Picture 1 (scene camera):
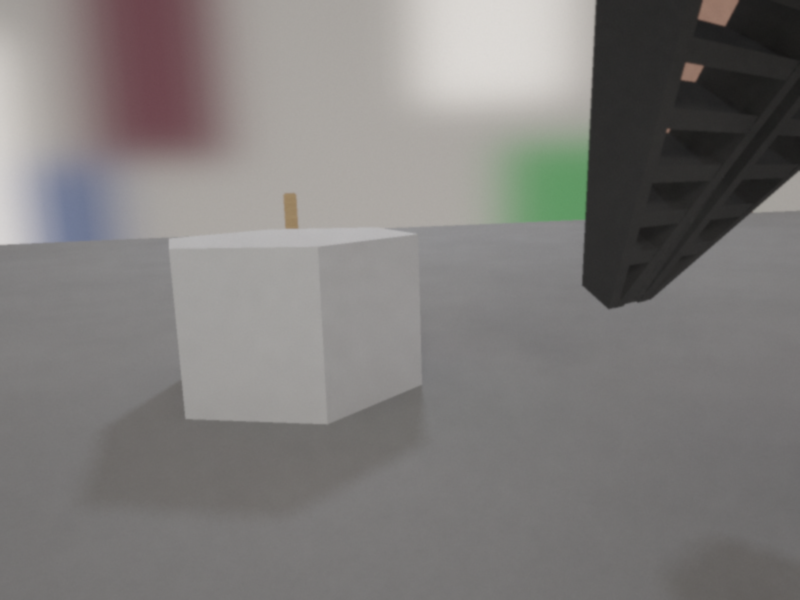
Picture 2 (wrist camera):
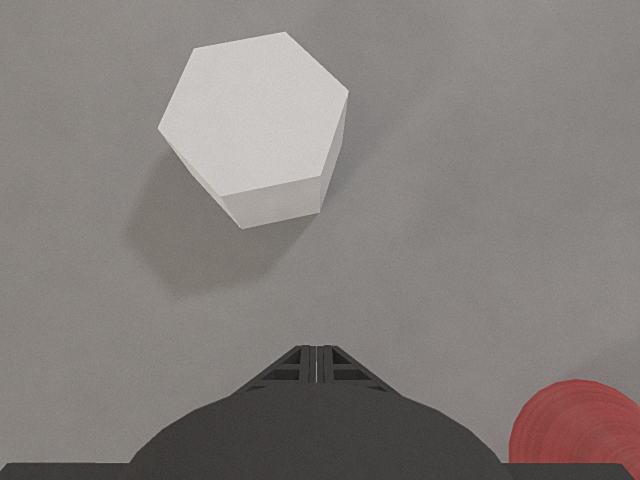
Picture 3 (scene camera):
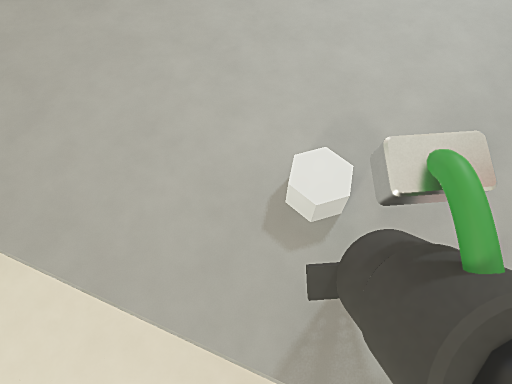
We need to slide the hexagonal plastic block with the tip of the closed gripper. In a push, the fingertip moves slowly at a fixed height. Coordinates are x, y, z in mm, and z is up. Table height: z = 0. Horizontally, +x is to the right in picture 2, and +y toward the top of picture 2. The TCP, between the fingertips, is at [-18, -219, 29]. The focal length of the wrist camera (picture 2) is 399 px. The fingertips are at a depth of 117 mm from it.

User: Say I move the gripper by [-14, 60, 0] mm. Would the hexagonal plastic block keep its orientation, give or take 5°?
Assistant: Yes
